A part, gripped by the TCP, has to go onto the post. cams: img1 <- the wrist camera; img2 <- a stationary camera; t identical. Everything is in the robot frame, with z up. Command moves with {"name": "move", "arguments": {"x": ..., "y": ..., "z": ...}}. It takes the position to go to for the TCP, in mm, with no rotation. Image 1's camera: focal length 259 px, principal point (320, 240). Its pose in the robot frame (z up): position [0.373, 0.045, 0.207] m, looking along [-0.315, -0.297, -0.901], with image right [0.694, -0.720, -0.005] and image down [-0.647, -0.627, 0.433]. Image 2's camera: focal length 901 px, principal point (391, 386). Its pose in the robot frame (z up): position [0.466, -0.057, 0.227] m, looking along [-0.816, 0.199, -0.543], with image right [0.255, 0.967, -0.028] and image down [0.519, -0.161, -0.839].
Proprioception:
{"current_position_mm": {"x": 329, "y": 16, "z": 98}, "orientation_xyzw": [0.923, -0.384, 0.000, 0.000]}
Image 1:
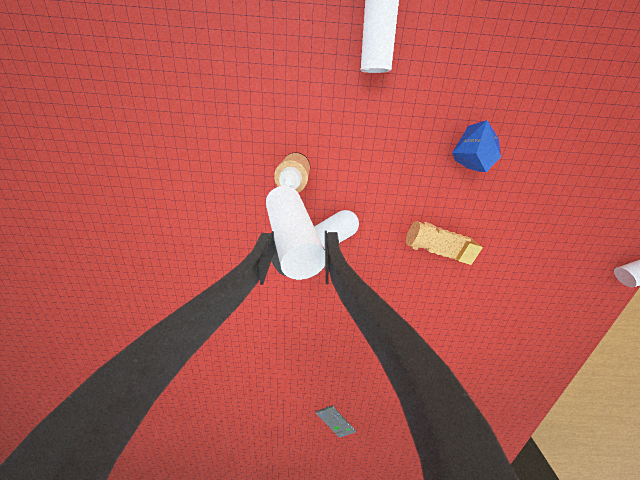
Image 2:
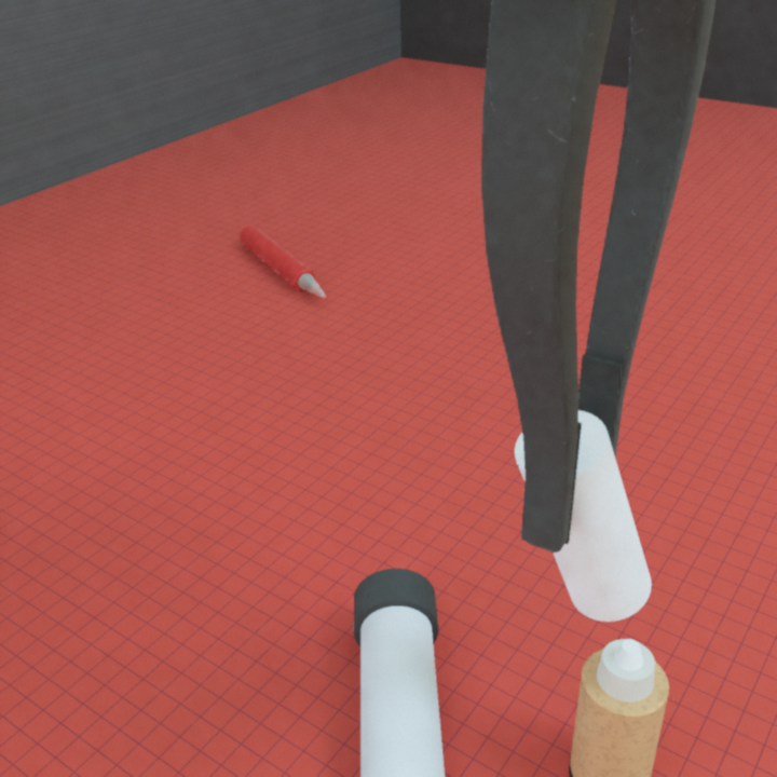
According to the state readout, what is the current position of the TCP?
{"x": 329, "y": 16, "z": 98}

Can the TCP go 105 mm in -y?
{"name": "move", "arguments": {"x": 329, "y": -89, "z": 98}}

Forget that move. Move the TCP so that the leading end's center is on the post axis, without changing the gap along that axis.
{"name": "move", "arguments": {"x": 336, "y": 20, "z": 98}}
